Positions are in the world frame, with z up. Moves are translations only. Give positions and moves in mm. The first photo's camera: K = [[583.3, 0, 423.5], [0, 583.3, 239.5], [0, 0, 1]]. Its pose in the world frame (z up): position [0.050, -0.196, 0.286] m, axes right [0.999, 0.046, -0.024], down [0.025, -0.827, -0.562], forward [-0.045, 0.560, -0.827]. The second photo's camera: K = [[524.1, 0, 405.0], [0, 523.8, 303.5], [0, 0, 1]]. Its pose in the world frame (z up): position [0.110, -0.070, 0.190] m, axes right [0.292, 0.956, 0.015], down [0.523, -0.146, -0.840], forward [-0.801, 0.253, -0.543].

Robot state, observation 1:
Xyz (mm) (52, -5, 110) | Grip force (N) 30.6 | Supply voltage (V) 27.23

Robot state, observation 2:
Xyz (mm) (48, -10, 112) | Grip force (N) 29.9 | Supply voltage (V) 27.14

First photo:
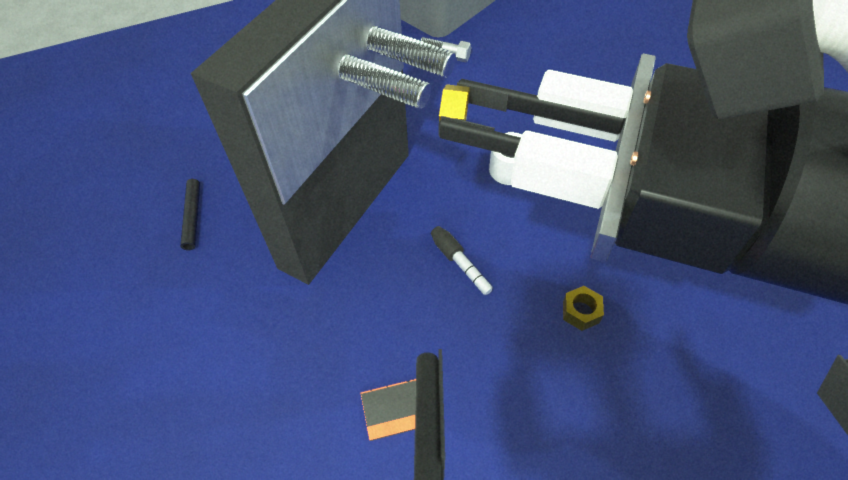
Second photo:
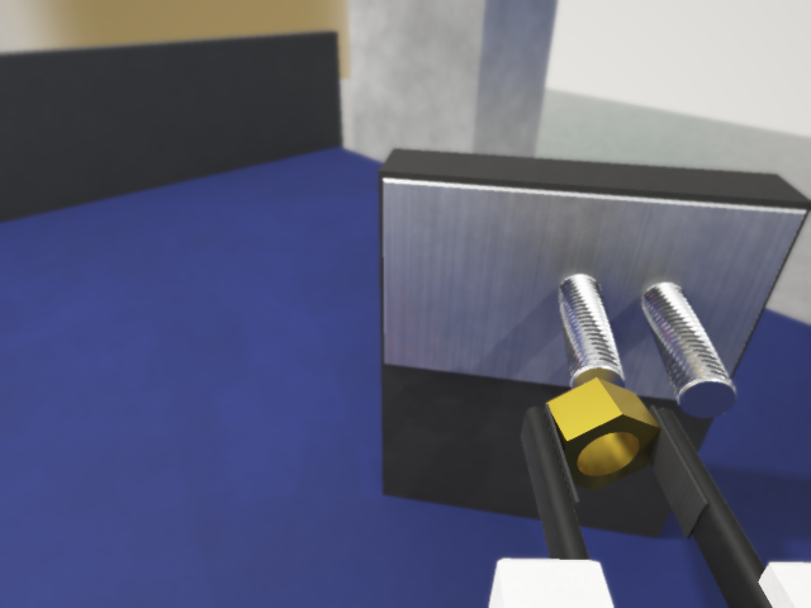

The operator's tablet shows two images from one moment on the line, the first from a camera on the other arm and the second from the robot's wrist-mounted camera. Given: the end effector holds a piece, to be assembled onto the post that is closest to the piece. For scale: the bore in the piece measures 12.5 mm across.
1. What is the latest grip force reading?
29.9 N
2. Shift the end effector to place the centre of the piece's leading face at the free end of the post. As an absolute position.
(40, -1, 112)
